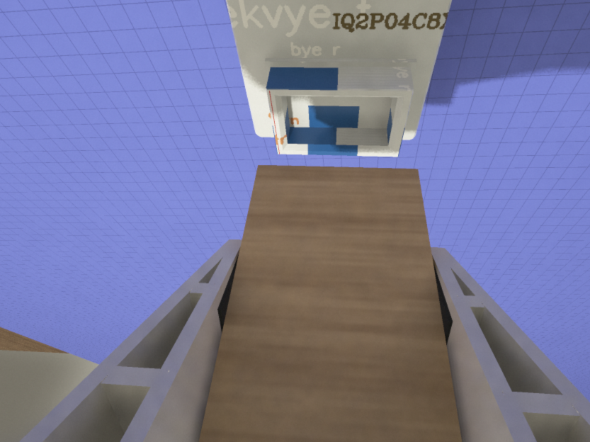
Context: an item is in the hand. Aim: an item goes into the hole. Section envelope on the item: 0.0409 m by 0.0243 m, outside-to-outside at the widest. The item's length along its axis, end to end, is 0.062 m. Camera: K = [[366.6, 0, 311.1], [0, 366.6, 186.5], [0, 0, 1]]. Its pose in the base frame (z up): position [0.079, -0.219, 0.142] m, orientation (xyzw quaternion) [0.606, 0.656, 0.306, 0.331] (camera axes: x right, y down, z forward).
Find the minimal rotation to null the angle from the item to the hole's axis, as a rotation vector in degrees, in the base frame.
[0, 3, 0]
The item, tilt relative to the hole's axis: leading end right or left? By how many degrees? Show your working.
Leading end at (336, 193)
50 mm back along its center line: (330, 392)
If it were straight, that would be at (330, 394)
The difference has a component of 0.2 px right
At about 5.03 px/mm, that's 0.2 / 5.03 = 0.0 mm
Its rear end leans asin(0.0 / 50) = 0° that way
Answer: 0 deg
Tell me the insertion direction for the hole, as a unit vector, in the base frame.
[0.00, 0.00, -1.00]
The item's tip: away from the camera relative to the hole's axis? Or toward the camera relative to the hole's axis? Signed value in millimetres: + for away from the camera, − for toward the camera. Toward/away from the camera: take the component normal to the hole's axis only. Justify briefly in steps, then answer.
Leading end at (336, 193), hole at (337, 126)
Gap along the axis ≈ 42.9 mm
Pushed straight in, it lands at (338, 94)
Its miss has a component of 31.5 px toward the camera
Scale that way ≈ 2.07 px/mm
Offset = 31.5 / 2.07 = 15.2 mm
Answer: -15.2
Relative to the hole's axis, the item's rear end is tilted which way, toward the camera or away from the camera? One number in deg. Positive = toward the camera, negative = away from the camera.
3
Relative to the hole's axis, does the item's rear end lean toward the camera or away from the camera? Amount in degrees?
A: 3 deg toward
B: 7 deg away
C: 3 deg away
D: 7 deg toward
A
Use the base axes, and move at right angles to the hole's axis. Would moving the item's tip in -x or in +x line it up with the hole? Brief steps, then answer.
Move right ≈ 0.0 mm, along [-0.08, 1.00, 0.00]
Move away from the camera ≈ 15.3 mm, along [1.00, 0.08, 0.00]
x: 0.0 × -0.08 + 15.3 × 1.0 = 15.3 mm
Answer: +x
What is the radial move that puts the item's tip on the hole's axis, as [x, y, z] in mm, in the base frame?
[15.2, 1.2, 0.0]
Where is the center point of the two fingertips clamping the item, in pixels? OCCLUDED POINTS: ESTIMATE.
(333, 270)
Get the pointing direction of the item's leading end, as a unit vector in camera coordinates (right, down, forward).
[0.06, -0.77, 0.63]
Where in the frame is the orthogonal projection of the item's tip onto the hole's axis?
(335, 221)
